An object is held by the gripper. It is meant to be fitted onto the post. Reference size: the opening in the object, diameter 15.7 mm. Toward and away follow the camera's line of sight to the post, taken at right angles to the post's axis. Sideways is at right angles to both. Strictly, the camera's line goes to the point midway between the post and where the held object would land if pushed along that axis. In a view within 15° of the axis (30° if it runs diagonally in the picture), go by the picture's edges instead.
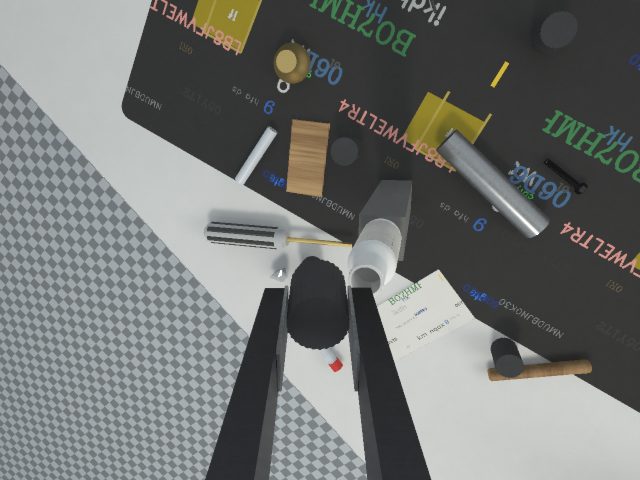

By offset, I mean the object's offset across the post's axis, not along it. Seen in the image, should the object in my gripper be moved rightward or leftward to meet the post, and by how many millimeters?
Rightward, 17 mm
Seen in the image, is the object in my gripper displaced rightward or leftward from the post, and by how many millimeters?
Leftward, 17 mm
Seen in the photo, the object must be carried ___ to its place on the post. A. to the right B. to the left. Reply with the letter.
A
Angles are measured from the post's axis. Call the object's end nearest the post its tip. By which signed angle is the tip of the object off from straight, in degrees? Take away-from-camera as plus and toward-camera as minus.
-2°
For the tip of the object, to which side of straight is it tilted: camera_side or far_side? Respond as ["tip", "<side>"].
["tip", "camera_side"]
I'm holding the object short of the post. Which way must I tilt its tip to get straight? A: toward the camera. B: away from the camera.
B
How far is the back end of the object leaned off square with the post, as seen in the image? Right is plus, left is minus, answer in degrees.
16°
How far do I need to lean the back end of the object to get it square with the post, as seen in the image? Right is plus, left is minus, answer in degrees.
-16°
